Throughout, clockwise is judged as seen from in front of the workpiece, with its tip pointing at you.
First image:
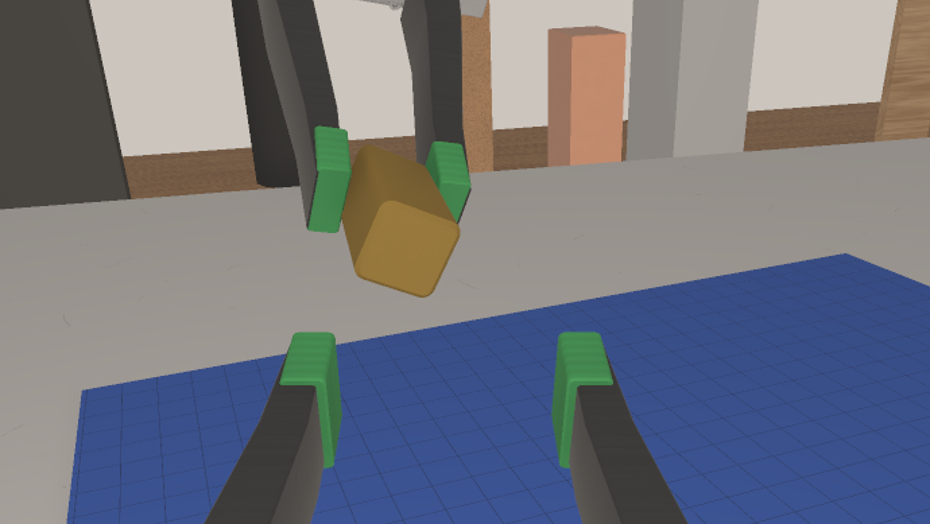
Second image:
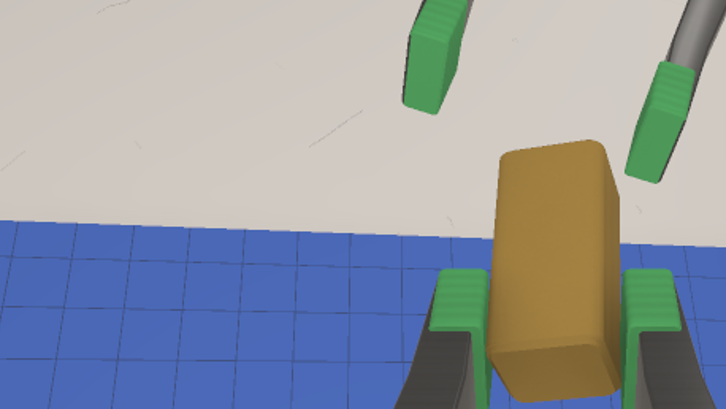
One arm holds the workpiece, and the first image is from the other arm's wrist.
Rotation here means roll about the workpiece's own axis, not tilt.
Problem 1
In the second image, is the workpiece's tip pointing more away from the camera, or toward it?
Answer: Away
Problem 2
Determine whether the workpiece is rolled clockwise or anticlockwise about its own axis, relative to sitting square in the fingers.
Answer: Clockwise
